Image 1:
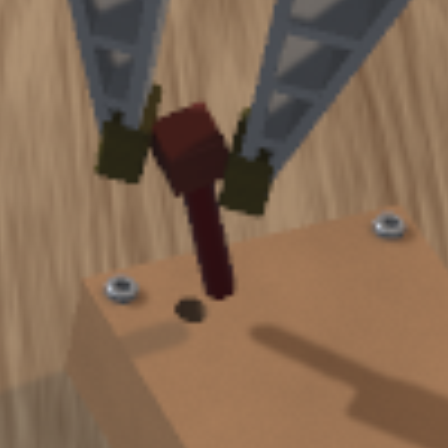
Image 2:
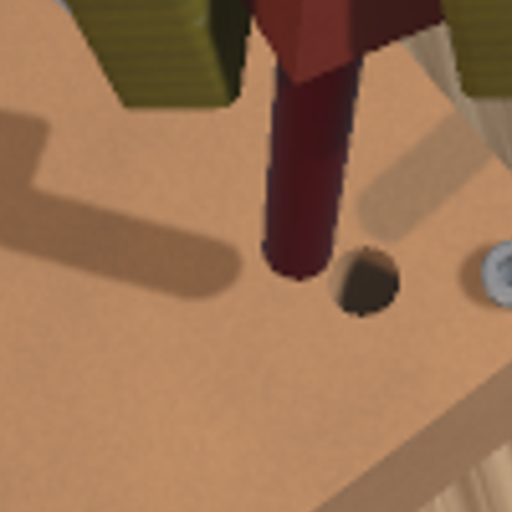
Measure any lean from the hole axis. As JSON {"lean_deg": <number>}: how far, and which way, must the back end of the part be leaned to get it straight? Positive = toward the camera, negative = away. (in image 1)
{"lean_deg": -9.3}
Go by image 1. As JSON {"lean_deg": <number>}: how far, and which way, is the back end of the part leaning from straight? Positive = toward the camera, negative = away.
{"lean_deg": 9.3}
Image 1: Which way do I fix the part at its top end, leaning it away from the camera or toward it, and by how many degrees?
Away from the camera, 9.3°
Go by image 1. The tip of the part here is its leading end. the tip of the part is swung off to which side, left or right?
right
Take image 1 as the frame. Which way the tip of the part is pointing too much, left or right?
It points too much to the right.
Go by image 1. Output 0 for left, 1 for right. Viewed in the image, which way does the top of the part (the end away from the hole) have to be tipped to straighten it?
1
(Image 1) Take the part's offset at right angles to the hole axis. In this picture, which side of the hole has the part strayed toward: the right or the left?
It has strayed toward the right.
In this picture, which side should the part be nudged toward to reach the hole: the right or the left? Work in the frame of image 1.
It should be nudged toward the left.
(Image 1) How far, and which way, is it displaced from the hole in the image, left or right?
4.1 mm right
